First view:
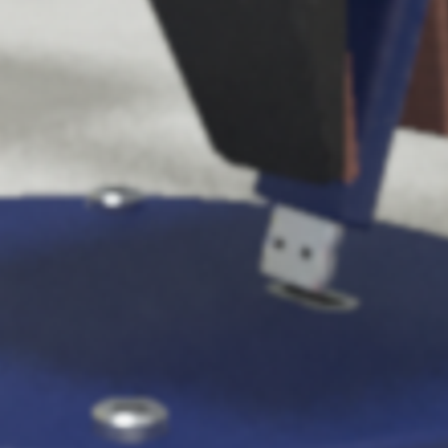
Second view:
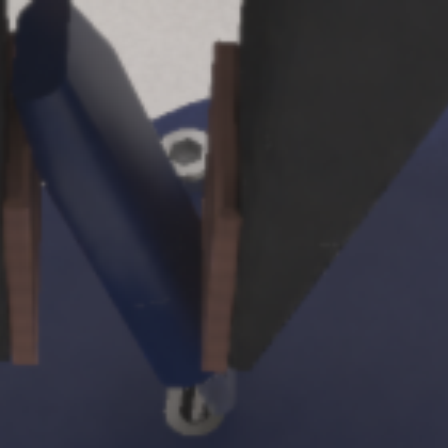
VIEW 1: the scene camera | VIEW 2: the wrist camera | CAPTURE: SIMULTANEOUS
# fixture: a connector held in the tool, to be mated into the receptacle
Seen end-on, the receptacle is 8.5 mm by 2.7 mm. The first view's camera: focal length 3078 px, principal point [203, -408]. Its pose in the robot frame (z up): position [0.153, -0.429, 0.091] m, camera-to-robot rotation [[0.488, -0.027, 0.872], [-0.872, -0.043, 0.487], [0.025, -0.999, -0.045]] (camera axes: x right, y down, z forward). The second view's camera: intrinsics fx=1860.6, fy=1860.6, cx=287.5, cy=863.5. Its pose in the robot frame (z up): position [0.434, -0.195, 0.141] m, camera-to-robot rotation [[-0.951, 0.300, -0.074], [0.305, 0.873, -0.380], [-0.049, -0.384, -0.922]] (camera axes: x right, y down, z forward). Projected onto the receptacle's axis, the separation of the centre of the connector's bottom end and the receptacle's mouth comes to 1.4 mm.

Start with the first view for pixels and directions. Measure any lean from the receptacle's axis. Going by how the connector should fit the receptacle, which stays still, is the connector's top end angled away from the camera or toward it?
The top end is angled 9 degrees away from the camera.

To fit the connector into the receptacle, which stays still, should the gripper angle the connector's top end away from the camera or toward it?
Angle the top end 9 degrees toward the camera.

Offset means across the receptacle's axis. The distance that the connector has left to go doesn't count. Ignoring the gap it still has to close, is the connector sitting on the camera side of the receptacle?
Yes

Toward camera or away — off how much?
1.1 mm toward the camera.

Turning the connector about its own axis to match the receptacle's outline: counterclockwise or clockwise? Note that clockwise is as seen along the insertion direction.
clockwise
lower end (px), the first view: [293, 283]
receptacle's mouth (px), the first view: [312, 295]
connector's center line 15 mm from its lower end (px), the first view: [330, 131]
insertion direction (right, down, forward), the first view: [-0.02, 1.00, 0.04]
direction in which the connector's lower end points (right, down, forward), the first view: [-0.25, 0.96, -0.11]
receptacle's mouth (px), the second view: [199, 383]
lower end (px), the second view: [222, 377]
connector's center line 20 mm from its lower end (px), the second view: [132, 213]
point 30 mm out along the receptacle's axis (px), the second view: [160, 122]
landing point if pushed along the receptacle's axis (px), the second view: [223, 388]
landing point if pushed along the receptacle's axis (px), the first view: [292, 298]
